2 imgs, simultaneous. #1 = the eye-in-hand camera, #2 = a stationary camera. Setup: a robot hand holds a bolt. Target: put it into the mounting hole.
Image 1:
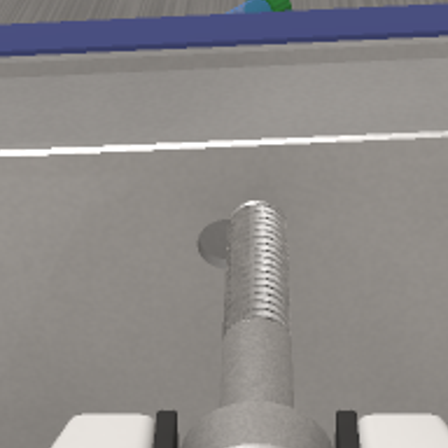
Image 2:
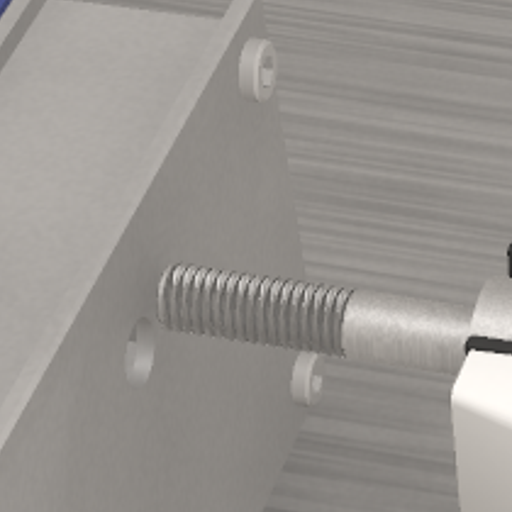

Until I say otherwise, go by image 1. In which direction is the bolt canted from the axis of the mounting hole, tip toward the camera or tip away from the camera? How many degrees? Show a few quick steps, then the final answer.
If it were straight, the bolt would be seen about 37° from end-on
It's seen about 37° from end-on
Its tail end leans 37 - 37 = 0°
Final answer: 0 degrees
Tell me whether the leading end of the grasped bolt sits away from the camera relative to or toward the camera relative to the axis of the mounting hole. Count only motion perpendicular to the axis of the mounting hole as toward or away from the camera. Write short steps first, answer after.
Image 1: tip at (257, 223), mounting hole at (227, 244)
Image 2: tip at (168, 295), mounting hole at (140, 353)
Let g be the gap along the axis, d the offset away from image 1's camera, and s the offset to the right in image 1
s ≈ 2.9 mm
In image 1 it looks -2.2 mm out along the axis: 0.62 g + 0.79 d - 0.02 s = -2.2
In image 2 it looks 1.7 mm out along the axis: 0.93 g + 0.24 d + 0.28 s = 1.7
Solving: g = 2.1 mm, d = -4.3 mm
Final answer: Toward
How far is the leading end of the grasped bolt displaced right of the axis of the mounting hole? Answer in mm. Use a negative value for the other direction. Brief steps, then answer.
Tip at (257, 223), mounting hole at (227, 244)
Gap along the axis ≈ 2.1 mm
Pushed straight in, it lands at (257, 210)
Its miss has a component of 28.8 px right
Scale that way ≈ 9.76 px/mm
Offset = 28.8 / 9.76 = 3.0 mm
Final answer: 3.0
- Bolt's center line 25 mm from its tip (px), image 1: (256, 427)
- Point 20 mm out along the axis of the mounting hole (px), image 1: (221, 396)
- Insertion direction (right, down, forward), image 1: [0.00, -0.38, 0.93]
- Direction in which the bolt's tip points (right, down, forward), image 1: [0.00, -0.38, 0.92]
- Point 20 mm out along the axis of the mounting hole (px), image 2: (364, 387)
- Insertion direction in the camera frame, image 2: [-0.97, -0.16, 0.16]
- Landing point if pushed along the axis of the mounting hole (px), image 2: (145, 292)
